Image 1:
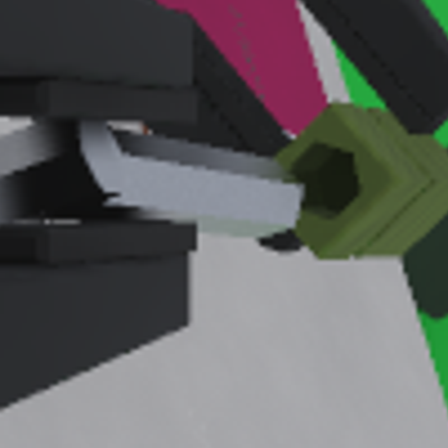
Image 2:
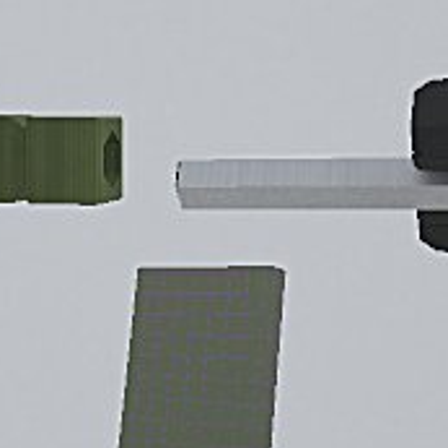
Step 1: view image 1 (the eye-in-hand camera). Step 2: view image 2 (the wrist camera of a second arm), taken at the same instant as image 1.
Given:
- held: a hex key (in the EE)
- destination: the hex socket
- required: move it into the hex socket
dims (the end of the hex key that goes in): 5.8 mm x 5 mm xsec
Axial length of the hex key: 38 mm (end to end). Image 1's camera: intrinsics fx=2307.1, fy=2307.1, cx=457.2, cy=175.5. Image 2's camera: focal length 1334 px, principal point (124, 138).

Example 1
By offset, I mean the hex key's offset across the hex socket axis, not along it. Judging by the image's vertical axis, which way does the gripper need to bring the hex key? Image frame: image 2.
Up
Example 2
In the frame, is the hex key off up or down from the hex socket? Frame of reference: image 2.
down
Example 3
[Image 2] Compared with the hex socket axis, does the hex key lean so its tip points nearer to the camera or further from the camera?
Further
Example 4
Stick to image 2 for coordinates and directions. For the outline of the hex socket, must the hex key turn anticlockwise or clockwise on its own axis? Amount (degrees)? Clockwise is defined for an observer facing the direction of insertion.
24° anticlockwise
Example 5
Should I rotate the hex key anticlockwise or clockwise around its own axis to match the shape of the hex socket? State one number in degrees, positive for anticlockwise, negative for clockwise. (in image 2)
24
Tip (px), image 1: (268, 199)
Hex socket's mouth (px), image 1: (324, 180)
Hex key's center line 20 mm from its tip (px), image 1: (160, 183)
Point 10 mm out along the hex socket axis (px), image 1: (279, 178)
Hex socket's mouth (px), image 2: (112, 159)
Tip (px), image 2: (182, 182)
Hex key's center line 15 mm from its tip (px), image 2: (328, 181)
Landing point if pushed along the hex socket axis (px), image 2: (112, 180)
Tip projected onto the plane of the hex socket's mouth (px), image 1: (303, 200)
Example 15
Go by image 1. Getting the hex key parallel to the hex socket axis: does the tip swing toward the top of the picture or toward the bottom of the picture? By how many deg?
2° up
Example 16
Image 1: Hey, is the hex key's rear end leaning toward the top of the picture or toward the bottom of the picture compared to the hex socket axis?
Up
